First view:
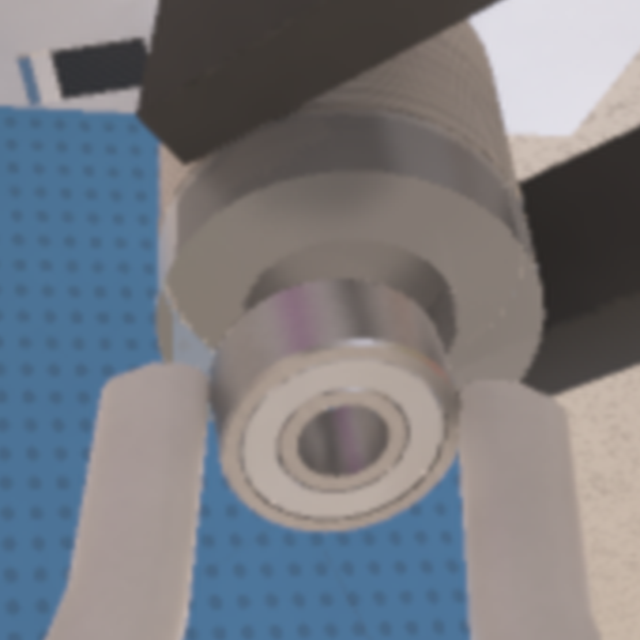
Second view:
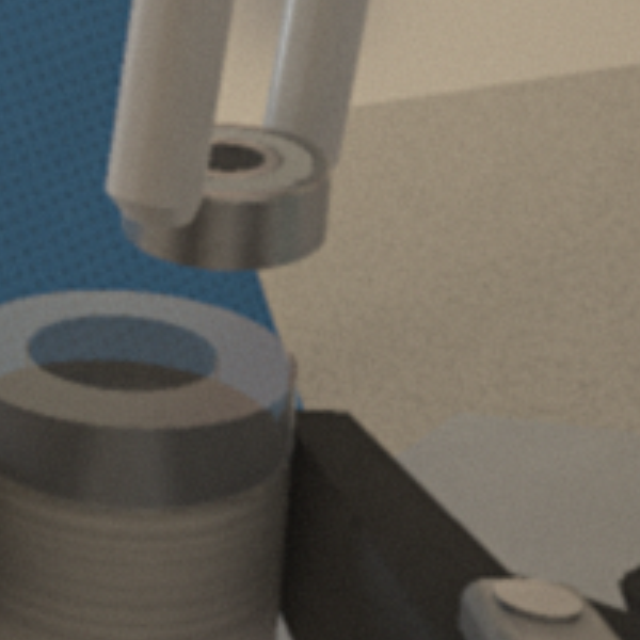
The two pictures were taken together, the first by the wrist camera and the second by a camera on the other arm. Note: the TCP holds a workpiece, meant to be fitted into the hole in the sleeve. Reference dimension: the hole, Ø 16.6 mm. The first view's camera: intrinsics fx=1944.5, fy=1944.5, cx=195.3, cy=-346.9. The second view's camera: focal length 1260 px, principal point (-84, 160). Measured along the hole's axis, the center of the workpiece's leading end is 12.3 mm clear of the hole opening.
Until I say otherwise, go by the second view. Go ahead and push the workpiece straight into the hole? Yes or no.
No. Swing the workpiece's rear end 8° farther from the camera, pivoting on its leading end. Move the workpiece 7.8 mm left and 1.5 mm farther from the camera. Then guide it straight in.
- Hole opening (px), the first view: (349, 322)
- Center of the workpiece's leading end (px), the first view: (326, 374)
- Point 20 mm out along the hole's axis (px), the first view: (370, 545)
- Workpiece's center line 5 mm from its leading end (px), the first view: (340, 429)
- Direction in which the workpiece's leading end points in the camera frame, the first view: [-0.13, -0.38, 0.92]
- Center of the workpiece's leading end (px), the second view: (222, 225)
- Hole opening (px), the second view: (121, 350)
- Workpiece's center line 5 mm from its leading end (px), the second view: (225, 169)
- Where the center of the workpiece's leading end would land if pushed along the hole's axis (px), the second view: (213, 364)
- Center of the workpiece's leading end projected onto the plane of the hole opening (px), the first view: (315, 247)
